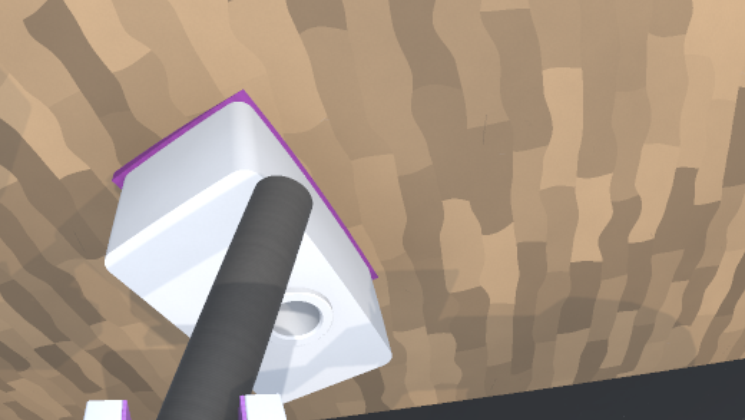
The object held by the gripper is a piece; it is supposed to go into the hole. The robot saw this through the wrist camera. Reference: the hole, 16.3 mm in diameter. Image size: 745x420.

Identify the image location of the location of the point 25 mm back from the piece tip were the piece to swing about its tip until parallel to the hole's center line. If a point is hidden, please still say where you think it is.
[293, 265]
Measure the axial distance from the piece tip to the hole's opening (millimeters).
2.7
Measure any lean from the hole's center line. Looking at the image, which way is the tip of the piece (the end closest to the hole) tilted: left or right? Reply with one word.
right
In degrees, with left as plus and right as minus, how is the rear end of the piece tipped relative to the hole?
+20°
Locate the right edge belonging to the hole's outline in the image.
[320, 318]
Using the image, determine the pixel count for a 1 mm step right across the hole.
3.2
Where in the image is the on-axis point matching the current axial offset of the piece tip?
[295, 327]
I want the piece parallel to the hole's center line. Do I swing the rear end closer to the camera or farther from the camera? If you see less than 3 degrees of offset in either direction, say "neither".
closer
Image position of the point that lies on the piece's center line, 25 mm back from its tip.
[254, 274]
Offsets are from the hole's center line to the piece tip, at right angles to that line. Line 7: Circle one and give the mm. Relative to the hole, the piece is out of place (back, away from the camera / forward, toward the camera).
Forward, toward the camera, 47.4 mm
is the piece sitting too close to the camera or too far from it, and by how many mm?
too close to the camera, 47.4 mm
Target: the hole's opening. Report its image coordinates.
[294, 321]
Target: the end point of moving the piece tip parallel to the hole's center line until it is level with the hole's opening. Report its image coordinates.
[281, 193]
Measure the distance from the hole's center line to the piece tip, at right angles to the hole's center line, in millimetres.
47.5
